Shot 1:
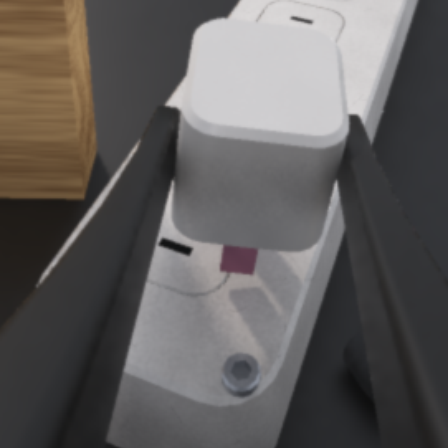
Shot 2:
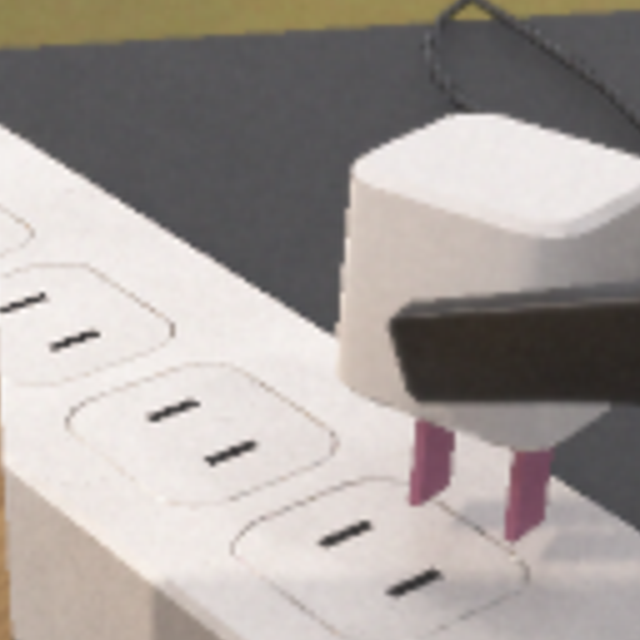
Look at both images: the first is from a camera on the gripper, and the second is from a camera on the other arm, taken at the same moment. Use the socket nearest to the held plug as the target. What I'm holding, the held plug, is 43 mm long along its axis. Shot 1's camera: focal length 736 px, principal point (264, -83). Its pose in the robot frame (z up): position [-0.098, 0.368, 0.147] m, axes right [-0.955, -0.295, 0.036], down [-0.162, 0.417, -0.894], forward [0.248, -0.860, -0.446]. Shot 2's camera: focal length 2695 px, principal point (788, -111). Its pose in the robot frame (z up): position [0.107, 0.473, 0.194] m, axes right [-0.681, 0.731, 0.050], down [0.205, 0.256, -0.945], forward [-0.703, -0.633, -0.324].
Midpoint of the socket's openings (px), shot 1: (189, 221)
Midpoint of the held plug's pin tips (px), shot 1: (238, 241)
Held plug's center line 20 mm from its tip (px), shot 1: (251, 168)
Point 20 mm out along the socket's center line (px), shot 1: (188, 147)
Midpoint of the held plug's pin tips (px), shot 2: (475, 515)
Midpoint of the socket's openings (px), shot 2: (379, 558)
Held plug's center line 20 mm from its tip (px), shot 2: (492, 353)
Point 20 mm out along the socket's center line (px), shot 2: (379, 400)
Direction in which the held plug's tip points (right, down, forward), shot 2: [-0.12, 0.96, 0.25]
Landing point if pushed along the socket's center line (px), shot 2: (475, 530)
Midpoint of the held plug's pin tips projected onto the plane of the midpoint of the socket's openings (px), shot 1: (238, 249)
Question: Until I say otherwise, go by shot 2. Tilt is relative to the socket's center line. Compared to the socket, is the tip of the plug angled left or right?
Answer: Left.
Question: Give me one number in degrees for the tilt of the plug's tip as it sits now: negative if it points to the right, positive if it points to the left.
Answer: +5°
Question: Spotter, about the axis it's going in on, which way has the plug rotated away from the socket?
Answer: Counterclockwise
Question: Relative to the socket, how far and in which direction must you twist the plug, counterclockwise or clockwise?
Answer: Twist it 19° clockwise.
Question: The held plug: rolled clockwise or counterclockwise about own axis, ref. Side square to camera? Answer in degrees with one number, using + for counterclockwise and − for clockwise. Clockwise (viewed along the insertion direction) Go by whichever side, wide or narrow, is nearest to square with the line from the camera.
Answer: -30
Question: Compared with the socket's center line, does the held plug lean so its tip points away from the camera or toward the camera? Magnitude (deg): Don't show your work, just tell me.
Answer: 4° toward
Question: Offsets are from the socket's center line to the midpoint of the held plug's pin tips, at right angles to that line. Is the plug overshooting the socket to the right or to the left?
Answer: right
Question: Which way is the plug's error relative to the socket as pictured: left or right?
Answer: Right
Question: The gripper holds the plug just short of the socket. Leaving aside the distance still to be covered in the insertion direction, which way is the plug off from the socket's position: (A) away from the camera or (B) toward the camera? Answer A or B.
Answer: A
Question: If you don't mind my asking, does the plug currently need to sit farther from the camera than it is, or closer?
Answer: closer
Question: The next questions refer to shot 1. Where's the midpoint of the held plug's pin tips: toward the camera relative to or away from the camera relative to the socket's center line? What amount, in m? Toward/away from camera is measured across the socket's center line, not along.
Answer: 0.007 m toward
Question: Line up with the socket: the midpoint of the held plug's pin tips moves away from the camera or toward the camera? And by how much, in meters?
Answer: 0.007 m away
